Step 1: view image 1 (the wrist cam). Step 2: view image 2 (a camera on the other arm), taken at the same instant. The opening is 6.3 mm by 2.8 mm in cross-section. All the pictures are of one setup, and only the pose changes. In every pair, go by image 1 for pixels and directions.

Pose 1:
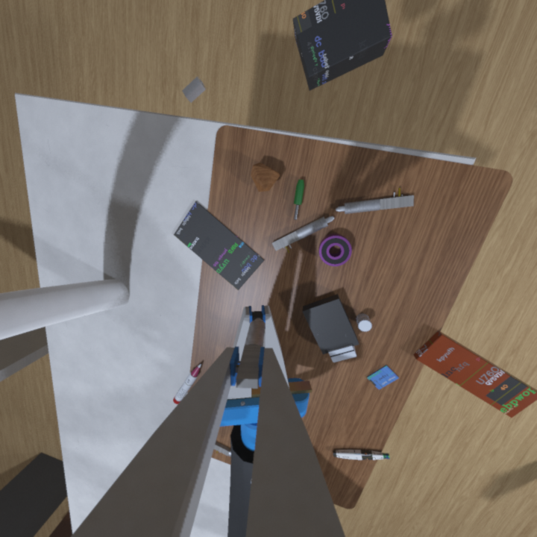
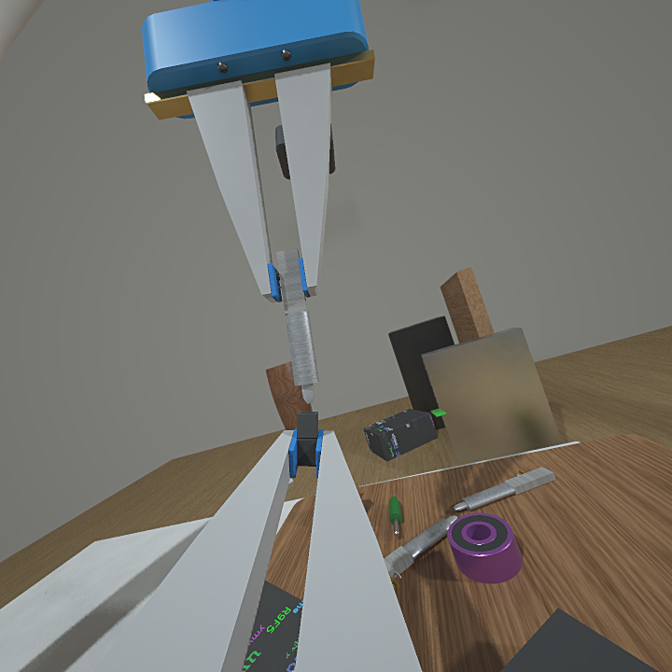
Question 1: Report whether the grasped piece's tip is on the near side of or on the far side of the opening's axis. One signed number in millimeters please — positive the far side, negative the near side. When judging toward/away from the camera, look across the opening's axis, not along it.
-8.8

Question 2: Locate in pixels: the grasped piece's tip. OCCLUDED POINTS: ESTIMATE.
(258, 318)

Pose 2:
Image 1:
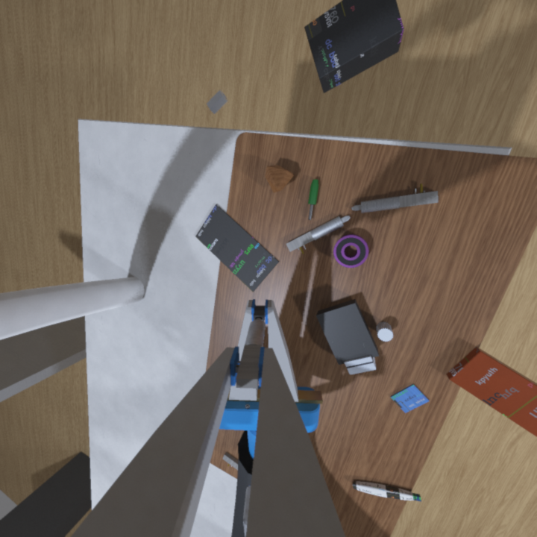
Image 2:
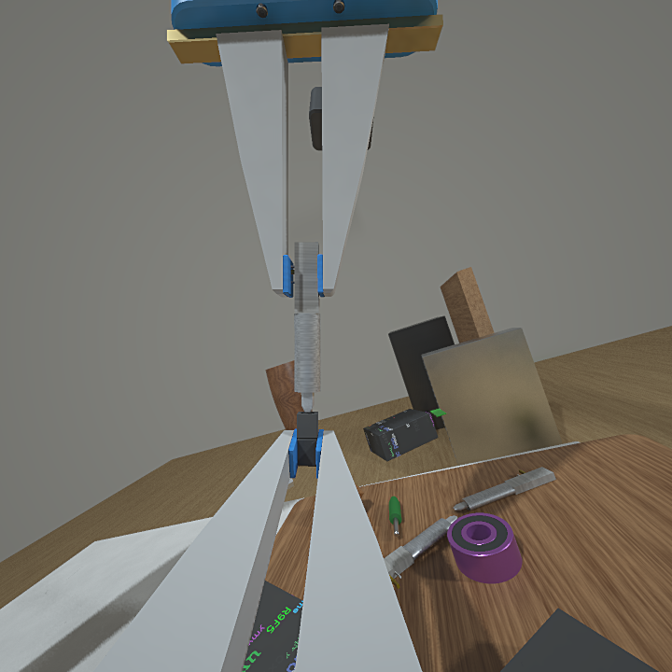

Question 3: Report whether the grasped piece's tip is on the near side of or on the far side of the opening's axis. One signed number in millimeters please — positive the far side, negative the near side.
0.0

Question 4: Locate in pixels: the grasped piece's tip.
(258, 318)

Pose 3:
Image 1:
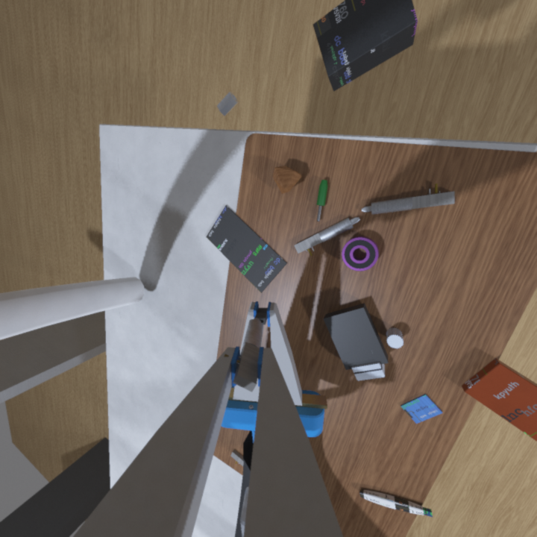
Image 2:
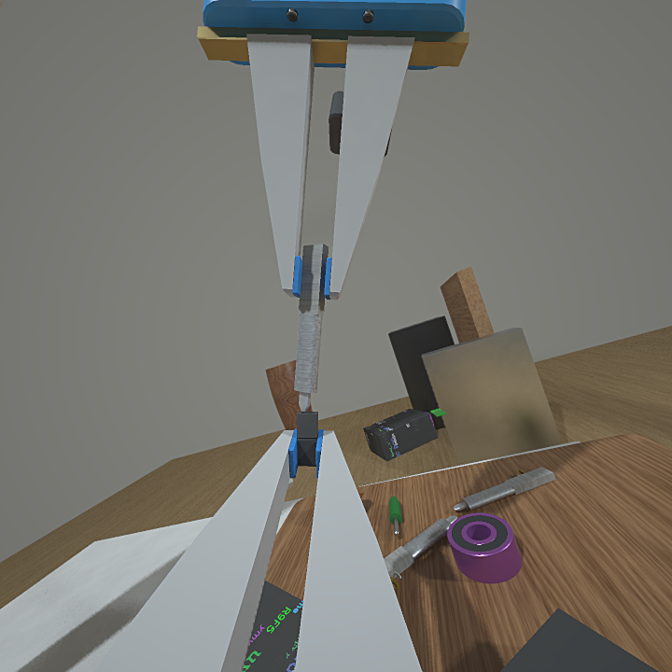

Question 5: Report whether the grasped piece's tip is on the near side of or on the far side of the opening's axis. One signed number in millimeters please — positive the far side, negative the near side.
-1.4

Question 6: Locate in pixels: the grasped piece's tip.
(257, 318)

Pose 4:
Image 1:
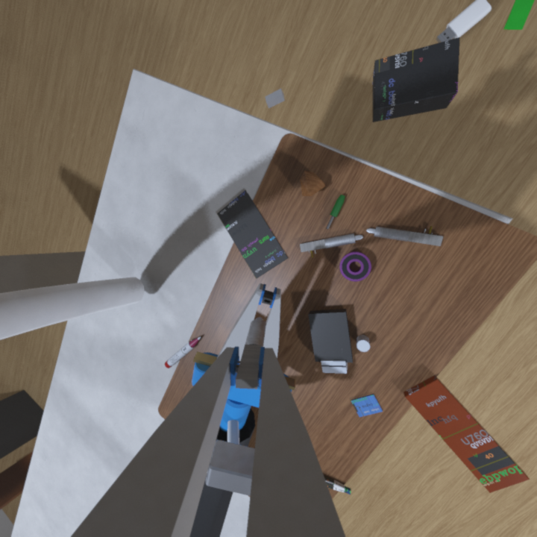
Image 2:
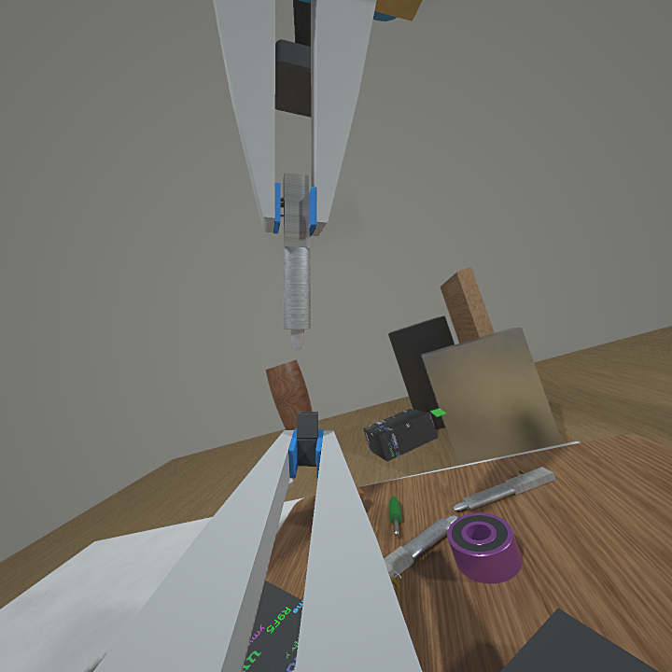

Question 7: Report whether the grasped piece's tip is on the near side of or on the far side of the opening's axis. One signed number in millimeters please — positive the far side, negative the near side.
4.5

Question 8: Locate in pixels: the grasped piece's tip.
(259, 318)
